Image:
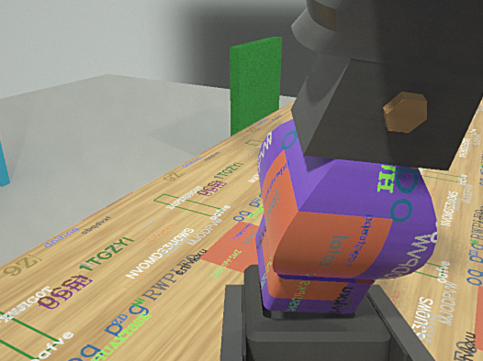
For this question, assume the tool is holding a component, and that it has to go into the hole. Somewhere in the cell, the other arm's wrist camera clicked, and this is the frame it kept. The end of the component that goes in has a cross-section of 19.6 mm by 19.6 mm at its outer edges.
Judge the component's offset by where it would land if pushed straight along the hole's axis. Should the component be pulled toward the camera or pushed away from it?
pushed
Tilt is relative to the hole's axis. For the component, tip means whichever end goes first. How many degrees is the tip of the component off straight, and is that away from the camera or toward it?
29°, away from the camera
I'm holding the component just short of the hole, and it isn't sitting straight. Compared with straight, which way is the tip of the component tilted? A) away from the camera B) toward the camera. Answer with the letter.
A
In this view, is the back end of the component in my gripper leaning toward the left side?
No
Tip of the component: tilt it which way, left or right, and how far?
15° to the right
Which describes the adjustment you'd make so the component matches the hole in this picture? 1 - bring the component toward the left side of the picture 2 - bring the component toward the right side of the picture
2
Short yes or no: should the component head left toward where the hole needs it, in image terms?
No
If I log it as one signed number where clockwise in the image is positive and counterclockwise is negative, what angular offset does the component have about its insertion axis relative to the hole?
-7°
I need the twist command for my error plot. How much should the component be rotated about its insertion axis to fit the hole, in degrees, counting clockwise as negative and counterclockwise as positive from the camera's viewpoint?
-7°
